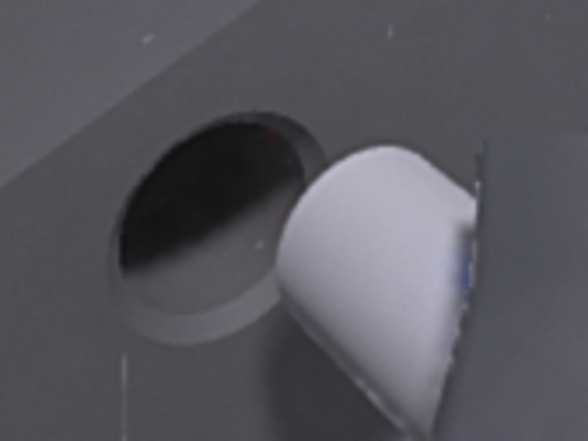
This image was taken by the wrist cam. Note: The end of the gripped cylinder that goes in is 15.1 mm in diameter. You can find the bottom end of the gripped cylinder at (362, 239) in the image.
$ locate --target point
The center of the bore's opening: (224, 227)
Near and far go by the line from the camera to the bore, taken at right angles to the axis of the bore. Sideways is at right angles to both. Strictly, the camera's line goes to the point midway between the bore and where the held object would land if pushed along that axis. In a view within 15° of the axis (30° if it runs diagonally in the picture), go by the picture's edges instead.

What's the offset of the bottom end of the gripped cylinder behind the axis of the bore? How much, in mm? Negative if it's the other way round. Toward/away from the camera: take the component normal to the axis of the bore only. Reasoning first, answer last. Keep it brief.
Leading end at (362, 239), bore at (224, 227)
Gap along the axis ≈ 7.7 mm
Pushed straight in, it lands at (313, 193)
Its miss has a component of 42.0 px away from the viewer
Scale that way ≈ 9.37 px/mm
Offset = 42.0 / 9.37 = 4.5 mm
So: +4.5
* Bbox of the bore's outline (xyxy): [126, 130, 315, 325]
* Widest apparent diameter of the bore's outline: 221 px
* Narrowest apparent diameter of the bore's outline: 156 px
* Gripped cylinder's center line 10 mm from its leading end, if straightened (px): (434, 306)
